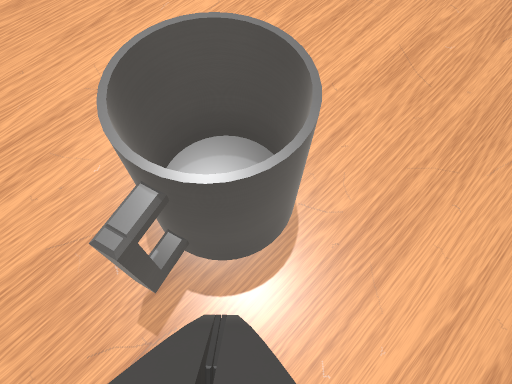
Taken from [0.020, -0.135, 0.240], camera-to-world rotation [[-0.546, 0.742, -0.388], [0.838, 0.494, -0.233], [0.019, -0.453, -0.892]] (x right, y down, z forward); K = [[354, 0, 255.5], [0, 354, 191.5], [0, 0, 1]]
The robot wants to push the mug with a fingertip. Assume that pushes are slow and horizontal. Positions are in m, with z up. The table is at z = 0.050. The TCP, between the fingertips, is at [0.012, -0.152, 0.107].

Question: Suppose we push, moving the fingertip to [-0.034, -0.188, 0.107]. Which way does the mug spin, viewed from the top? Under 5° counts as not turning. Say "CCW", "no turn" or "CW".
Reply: no turn

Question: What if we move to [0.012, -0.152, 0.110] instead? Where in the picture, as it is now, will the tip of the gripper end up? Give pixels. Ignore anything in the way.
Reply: [220, 321]

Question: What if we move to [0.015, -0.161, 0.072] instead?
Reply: [205, 325]
